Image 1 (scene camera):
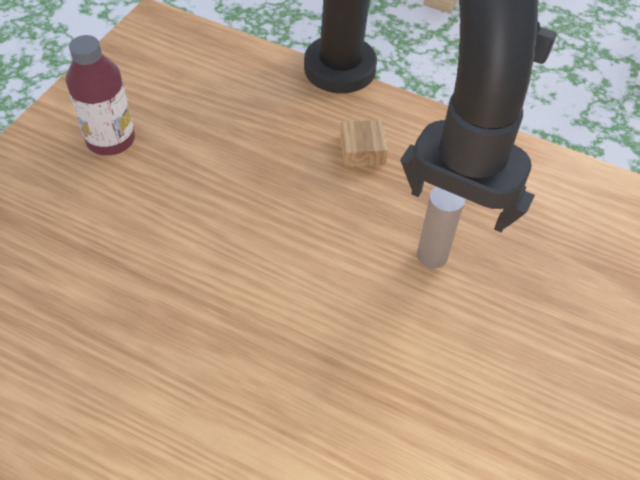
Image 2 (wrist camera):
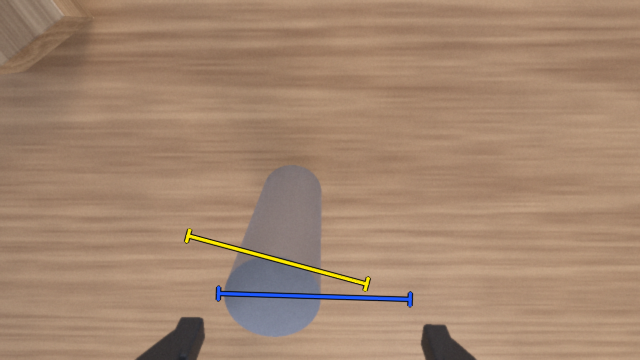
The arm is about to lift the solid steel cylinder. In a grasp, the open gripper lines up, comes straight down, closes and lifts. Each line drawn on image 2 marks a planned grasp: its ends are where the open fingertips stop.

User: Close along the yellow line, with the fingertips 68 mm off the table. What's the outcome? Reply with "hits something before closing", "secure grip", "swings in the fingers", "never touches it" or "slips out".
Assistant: secure grip
